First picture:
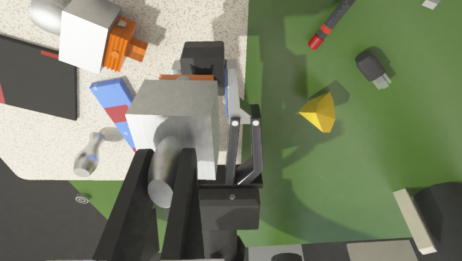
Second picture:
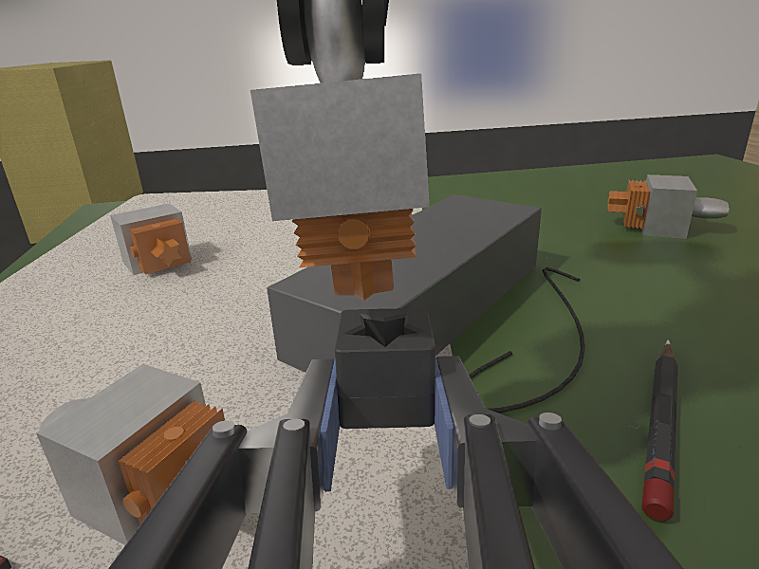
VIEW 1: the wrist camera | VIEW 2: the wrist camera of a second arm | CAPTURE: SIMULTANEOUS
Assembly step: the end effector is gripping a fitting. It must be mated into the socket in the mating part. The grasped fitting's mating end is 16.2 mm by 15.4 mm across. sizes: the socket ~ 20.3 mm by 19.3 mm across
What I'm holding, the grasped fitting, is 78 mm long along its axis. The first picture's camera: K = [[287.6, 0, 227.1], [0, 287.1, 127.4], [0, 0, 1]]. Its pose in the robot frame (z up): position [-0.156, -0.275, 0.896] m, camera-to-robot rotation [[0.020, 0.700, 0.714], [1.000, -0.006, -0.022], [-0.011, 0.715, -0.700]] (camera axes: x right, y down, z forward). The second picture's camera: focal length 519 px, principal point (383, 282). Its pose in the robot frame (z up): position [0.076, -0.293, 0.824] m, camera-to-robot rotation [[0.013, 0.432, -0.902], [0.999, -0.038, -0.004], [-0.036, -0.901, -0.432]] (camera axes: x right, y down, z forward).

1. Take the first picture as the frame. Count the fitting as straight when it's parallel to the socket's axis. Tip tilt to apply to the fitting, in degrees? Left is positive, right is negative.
+4°

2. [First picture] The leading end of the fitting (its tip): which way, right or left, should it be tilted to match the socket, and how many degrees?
Left, 4°

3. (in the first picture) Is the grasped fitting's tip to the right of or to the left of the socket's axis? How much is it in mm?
5.3 mm left

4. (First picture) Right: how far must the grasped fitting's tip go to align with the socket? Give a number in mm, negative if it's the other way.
5.3

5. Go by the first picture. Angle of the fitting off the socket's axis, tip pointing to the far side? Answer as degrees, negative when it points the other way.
-1
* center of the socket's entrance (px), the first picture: (203, 78)
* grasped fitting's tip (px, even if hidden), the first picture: (193, 86)
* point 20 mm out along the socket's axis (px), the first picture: (200, 95)
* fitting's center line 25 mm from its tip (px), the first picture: (185, 111)
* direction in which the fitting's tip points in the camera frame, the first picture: [0.07, -0.65, 0.76]
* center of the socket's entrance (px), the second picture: (384, 327)
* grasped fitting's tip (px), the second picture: (364, 289)
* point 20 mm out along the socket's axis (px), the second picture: (382, 259)
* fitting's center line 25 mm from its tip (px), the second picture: (354, 200)
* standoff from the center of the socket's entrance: 11.2 mm
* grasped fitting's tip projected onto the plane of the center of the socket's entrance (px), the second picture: (366, 326)
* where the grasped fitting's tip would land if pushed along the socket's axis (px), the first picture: (194, 77)
